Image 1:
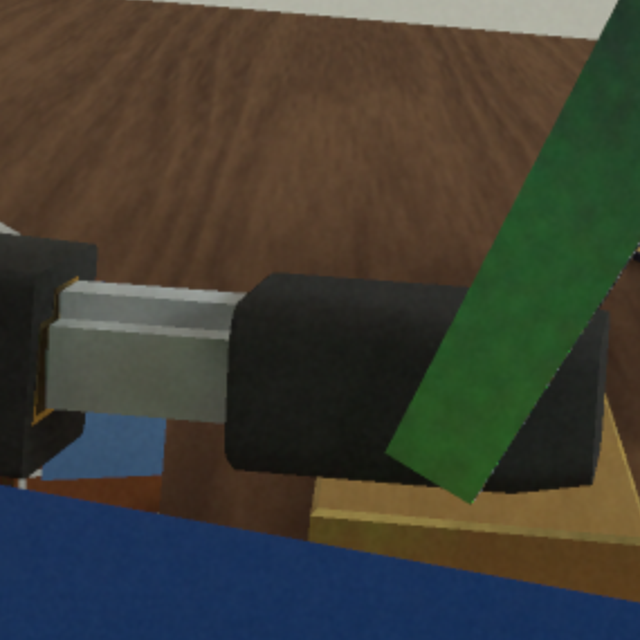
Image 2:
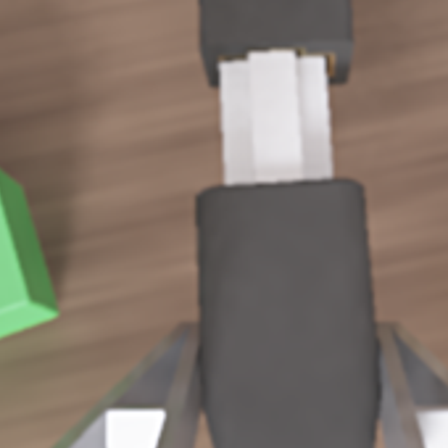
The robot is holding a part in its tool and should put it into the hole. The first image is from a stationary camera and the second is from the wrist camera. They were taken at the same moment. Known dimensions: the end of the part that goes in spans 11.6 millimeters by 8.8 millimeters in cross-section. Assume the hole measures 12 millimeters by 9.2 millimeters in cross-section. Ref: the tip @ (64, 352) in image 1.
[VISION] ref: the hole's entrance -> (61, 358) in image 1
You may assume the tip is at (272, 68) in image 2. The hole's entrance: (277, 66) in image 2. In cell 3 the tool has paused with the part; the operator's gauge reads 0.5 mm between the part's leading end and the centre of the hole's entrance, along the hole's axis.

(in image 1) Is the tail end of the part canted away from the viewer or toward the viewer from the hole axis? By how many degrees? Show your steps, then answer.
If it were straight, the part would be seen about 74° from end-on
It's seen about 76° from end-on
Its tail end leans 76 - 74 = 2° away from the viewer, so its tip points toward the viewer
Answer: away, 2°

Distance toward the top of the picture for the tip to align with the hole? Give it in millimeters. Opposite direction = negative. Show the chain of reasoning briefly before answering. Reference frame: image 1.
Tip at (64, 352), hole at (61, 358)
Gap along the axis ≈ 0.5 mm
Pushed straight in, it lands at (59, 352)
Its miss has a component of 5.8 px toward the top of the picture
Scale that way ≈ 12.47 px/mm
Offset = 5.8 / 12.47 = 0.5 mm
Answer: -0.5

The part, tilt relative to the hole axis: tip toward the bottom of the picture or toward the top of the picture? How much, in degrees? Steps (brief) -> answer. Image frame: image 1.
Tip at (64, 352)
30 mm back along its center line: (434, 382)
If it were straight, that would be at (432, 399)
The difference has a component of 16.9 px toward the top of the picture
At about 12.75 px/mm, that's 16.9 / 12.75 = 1.3 mm
Its tail end leans asin(1.3 / 30) = 2° that way, so its tip points toward the bottom of the picture
Answer: down, 2°
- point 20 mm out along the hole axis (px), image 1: (302, 388)
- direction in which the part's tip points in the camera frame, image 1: [-0.99, -0.07, 0.12]
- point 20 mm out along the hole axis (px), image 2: (281, 237)
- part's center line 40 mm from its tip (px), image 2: (293, 430)
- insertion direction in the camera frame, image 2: [-0.03, -0.96, 0.28]
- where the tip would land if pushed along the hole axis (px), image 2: (272, 64)
